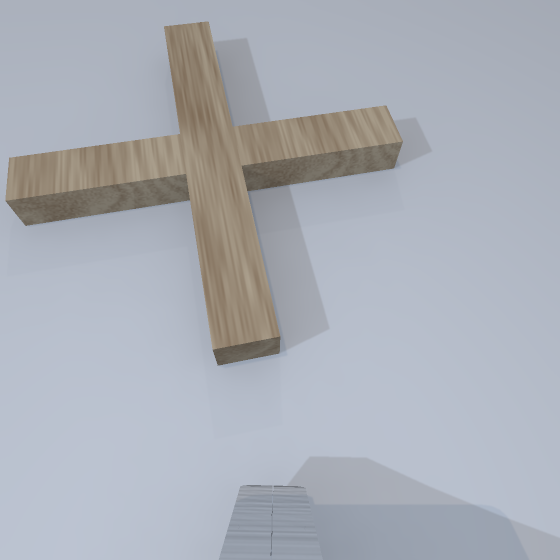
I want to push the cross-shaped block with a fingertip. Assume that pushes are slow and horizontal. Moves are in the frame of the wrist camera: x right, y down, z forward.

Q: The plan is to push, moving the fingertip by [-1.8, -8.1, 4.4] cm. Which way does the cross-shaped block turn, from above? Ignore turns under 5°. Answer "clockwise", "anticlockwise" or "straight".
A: straight

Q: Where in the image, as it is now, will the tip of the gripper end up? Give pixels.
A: [218, 188]

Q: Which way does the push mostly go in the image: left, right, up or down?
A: up
